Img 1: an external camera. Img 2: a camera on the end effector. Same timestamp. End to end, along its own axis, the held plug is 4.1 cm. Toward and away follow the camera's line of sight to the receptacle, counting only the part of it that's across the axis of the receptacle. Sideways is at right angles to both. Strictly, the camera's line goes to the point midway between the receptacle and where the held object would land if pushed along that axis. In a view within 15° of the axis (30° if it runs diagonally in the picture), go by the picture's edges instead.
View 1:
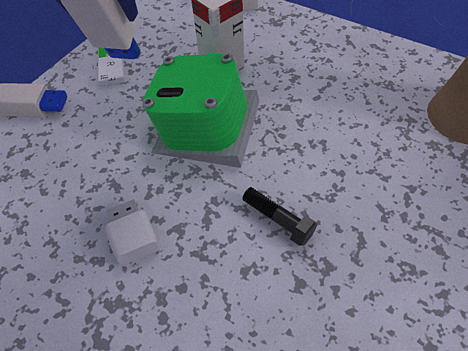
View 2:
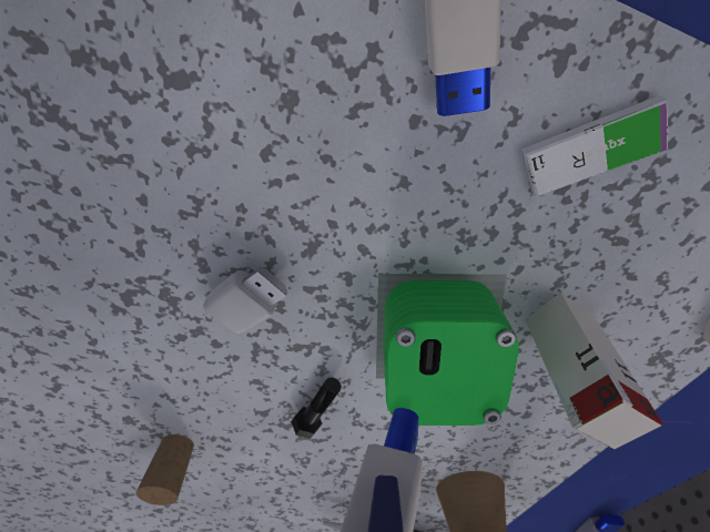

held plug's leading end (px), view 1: (124, 52)
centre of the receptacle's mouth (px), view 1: (169, 92)
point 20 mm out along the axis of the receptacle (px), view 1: (154, 59)
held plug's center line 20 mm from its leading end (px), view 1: (105, 21)
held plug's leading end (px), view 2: (405, 425)
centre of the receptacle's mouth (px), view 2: (430, 357)
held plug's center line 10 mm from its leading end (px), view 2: (396, 463)
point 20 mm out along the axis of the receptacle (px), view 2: (439, 402)
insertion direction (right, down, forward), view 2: [0.00, -0.41, 0.91]
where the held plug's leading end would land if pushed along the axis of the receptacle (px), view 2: (397, 345)
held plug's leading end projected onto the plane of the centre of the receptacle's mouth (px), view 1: (154, 108)
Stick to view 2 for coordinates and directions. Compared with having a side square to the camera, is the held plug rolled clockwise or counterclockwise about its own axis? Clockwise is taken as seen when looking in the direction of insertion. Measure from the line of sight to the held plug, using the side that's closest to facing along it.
counterclockwise
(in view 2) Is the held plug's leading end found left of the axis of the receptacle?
yes
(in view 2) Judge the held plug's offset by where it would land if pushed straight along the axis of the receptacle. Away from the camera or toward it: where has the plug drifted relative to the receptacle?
Toward it
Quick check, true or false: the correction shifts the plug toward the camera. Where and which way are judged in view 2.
False
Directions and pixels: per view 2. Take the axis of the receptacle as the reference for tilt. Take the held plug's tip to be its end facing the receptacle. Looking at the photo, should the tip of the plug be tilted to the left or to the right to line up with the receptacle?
To the left.
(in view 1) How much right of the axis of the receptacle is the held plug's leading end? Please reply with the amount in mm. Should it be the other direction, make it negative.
-10.3
